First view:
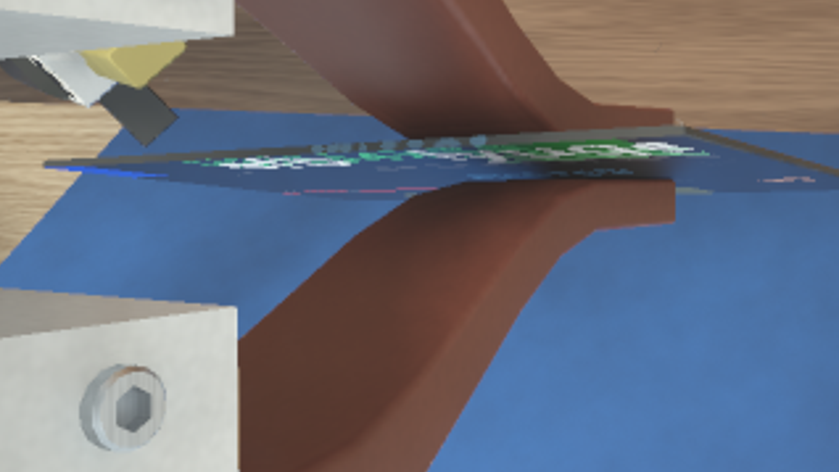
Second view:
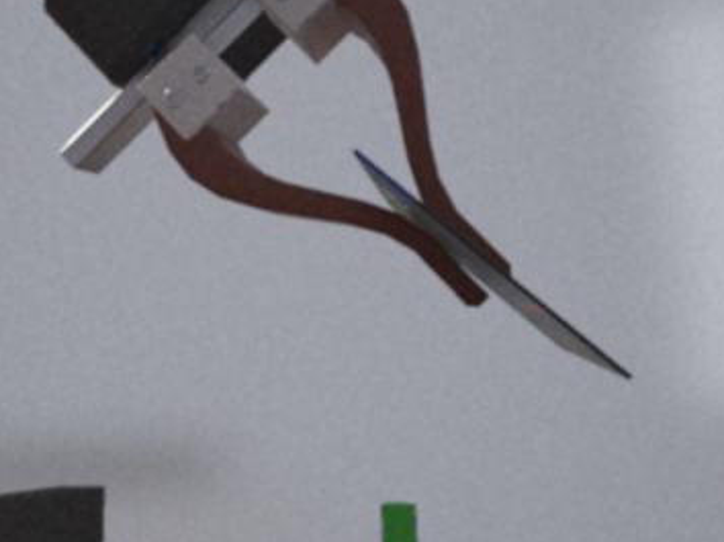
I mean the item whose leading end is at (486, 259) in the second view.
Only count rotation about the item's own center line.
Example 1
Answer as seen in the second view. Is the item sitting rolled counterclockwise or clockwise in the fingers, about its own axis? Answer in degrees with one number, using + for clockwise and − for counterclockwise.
-6
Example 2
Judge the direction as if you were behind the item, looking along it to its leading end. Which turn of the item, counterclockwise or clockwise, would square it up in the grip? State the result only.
counterclockwise
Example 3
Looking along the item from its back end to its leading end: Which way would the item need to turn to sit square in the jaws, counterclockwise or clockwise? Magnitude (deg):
6 degrees counterclockwise
